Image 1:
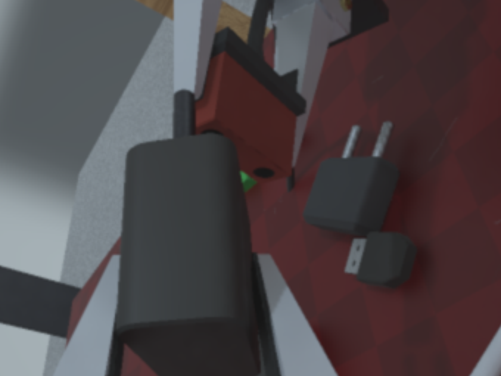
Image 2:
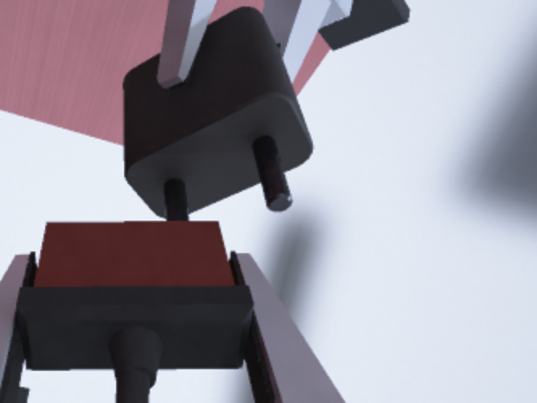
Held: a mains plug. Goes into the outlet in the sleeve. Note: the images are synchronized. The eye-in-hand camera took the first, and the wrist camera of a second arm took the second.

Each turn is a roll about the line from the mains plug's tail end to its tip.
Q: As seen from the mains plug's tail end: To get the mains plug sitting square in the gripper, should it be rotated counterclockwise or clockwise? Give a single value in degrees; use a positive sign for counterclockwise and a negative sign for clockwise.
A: -12
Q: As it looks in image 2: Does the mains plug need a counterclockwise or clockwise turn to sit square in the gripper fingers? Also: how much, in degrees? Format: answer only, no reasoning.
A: Counterclockwise, 12 degrees
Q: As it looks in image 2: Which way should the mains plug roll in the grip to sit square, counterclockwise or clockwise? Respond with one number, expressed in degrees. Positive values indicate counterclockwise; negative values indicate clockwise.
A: +12
